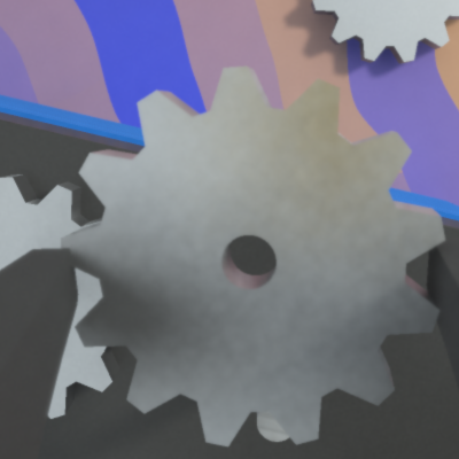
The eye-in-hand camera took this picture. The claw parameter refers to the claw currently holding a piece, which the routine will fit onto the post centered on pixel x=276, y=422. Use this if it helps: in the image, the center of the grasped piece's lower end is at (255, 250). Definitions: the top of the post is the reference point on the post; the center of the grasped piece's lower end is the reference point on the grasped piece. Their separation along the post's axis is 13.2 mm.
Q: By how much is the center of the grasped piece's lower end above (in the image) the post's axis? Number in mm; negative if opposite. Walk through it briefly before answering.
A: Leading end at (255, 250), post at (276, 422)
Gap along the axis ≈ 13.2 mm
Pushed straight on, it lands at (255, 235)
Its miss has a component of 186.4 px toward the top of the picture
Scale that way ≈ 6.95 px/mm
Offset = 186.4 / 6.95 = 26.8 mm
So: 26.8
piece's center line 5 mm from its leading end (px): (251, 257)
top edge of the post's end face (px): (276, 402)
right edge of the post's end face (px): (297, 422)
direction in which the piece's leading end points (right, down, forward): [0.10, -0.11, 0.99]
